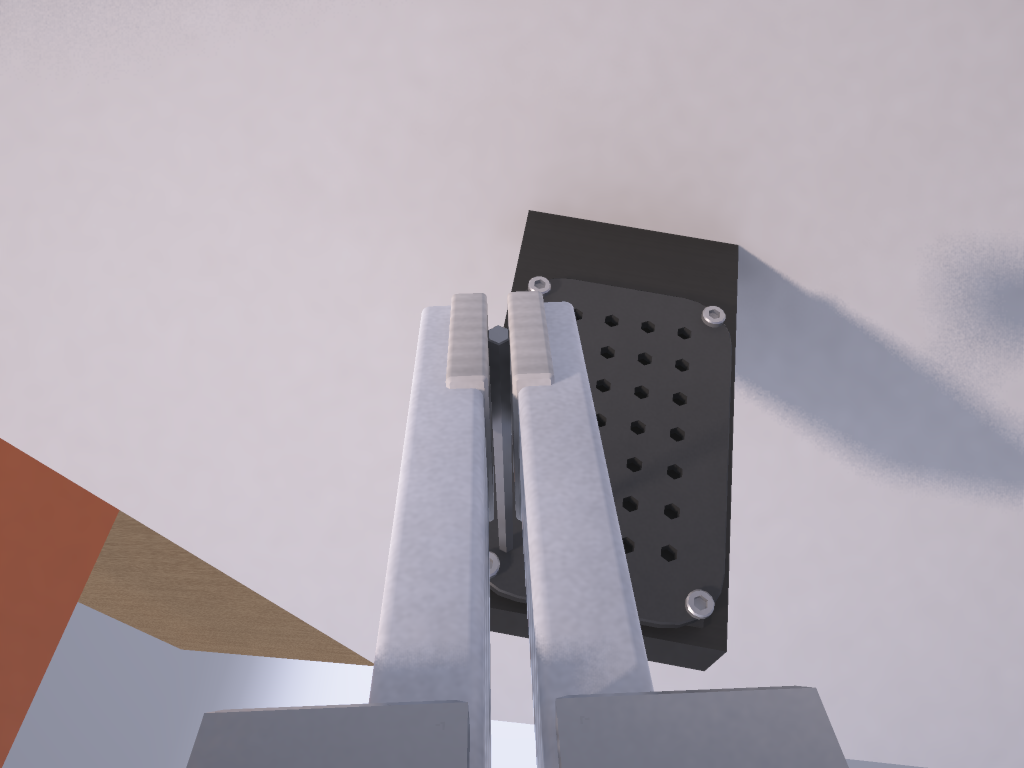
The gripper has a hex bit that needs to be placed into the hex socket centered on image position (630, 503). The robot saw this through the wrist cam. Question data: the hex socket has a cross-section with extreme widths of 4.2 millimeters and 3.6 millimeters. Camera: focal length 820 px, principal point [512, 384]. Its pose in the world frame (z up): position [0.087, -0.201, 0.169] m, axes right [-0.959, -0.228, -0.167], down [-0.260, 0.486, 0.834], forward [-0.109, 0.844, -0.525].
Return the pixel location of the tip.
[506, 545]
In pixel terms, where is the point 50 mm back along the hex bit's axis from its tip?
[502, 436]
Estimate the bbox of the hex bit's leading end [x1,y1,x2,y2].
[499, 538, 513, 552]
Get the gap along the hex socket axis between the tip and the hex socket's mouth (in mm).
0.2 mm
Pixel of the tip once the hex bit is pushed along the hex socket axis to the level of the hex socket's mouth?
[506, 545]
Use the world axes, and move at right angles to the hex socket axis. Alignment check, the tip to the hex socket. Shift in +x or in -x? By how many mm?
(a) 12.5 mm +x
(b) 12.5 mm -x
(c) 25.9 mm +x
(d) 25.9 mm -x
d
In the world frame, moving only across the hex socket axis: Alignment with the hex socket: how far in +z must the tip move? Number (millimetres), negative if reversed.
-15.4
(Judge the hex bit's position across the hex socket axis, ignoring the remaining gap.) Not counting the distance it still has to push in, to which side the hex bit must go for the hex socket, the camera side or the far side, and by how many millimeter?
To the far side, 19.1 mm.
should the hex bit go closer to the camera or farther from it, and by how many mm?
farther from the camera, 19.1 mm
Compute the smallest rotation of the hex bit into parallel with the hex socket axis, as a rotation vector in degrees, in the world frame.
[0, 0, -4]
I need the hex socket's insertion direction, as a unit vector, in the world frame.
[-0.17, 0.98, 0.00]
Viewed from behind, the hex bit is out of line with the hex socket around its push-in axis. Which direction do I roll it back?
Clockwise
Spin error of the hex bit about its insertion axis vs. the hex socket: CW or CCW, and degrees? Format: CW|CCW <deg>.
CCW 12
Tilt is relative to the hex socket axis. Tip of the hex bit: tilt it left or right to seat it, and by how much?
Left by 4°
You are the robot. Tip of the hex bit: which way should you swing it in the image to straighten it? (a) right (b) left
b
